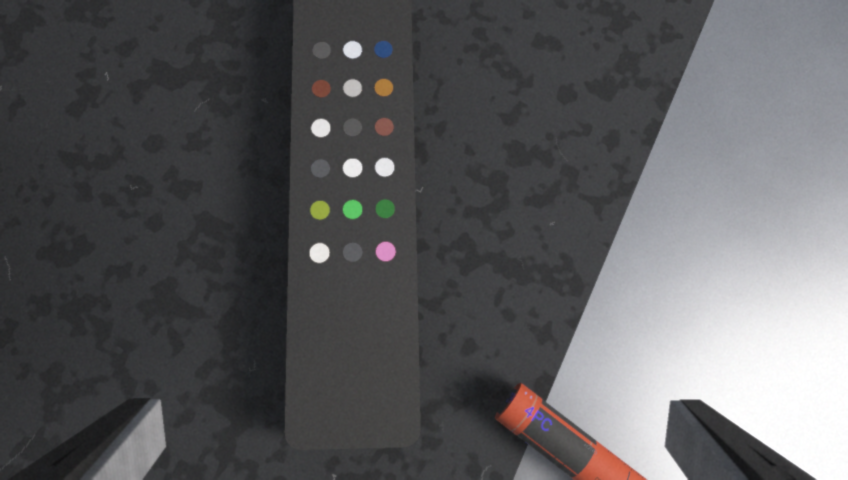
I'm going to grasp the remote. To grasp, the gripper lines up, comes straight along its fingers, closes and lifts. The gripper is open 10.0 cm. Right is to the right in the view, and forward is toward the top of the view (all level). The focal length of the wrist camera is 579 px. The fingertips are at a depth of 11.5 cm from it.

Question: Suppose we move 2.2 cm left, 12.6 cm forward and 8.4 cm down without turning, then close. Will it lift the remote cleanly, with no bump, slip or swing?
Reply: No

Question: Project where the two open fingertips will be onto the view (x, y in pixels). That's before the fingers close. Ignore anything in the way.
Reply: [228, 51] and [490, 53]

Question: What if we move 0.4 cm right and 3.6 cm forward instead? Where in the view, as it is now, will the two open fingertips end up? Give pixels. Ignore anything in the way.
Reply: [196, 243] and [669, 245]

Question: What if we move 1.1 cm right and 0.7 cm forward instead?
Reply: [223, 385] and [718, 386]

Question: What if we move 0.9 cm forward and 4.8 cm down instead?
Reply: [239, 368] and [591, 369]

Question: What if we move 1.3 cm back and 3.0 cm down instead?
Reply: [211, 463] and [619, 463]

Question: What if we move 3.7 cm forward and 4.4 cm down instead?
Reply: [241, 269] and [590, 270]
